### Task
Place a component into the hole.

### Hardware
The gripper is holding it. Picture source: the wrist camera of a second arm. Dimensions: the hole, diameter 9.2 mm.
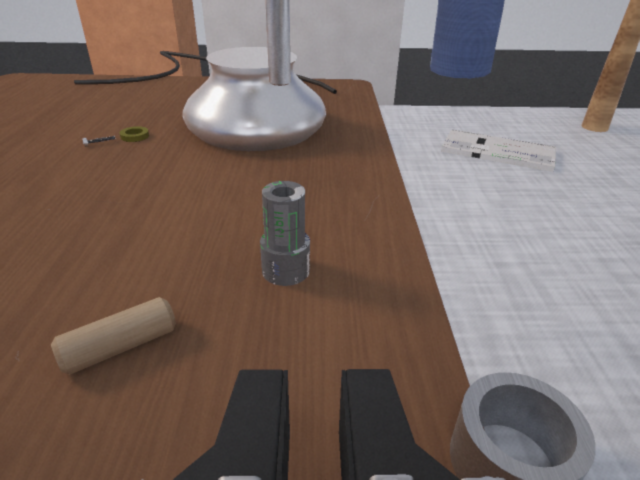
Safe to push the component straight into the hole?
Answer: Yes. It's lined up and straight, so push it straight in.
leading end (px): [279, 83]
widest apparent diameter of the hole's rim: 23 px
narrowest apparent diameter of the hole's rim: 11 px
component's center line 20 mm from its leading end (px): [278, 20]
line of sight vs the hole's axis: 62°
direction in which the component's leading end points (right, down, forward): [-0.02, 0.82, 0.57]
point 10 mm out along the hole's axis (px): [282, 167]
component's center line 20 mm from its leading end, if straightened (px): [278, 20]
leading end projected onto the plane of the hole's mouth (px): [283, 190]
